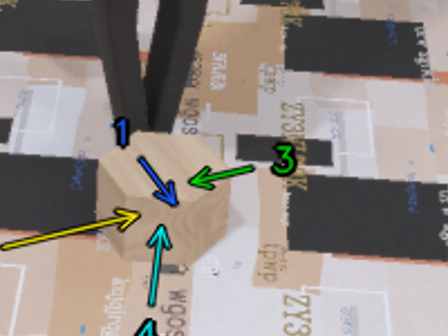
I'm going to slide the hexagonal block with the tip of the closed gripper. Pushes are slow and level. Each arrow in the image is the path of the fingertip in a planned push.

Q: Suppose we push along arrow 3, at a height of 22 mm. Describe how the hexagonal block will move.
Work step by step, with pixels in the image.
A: The push goes from (251, 168) to (192, 182).
In the image, it goes mostly left.
The center of mass is at (163, 197). Projected to the push's height, it's at (163, 188).
The push's line passes through the center of mass.
Pushing left, through the center of mass, slides it with almost no turn.
Answer: It slides along with almost no turn.
